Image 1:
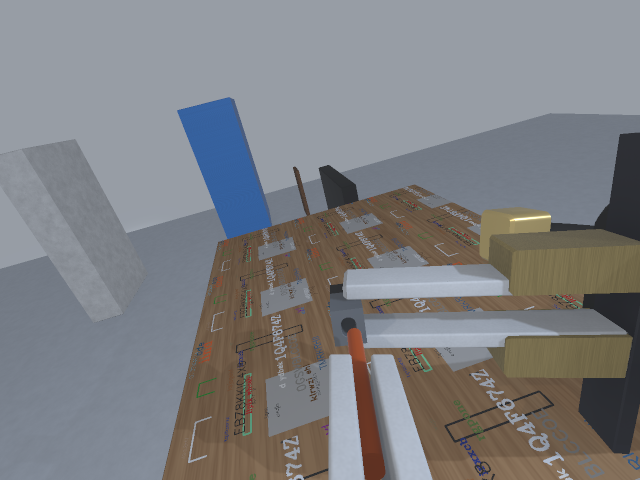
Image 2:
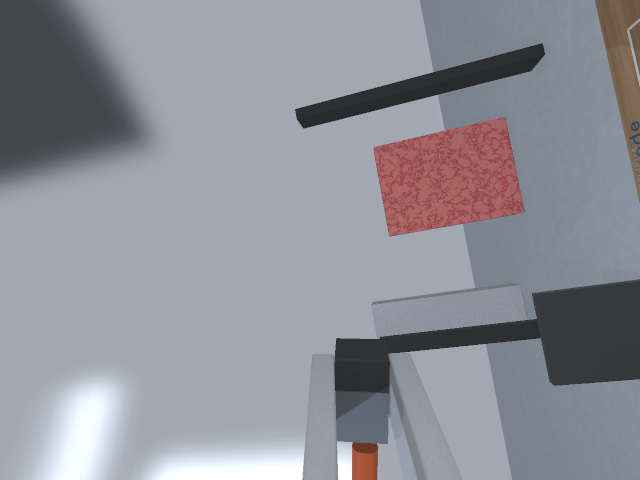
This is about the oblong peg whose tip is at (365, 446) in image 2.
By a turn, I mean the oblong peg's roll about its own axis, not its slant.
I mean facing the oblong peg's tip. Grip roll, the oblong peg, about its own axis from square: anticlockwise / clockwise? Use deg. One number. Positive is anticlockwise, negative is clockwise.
-8.2
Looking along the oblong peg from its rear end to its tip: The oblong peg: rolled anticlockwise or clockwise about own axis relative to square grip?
anticlockwise
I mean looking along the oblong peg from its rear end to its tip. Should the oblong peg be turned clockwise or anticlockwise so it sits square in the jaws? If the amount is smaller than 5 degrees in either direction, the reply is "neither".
clockwise
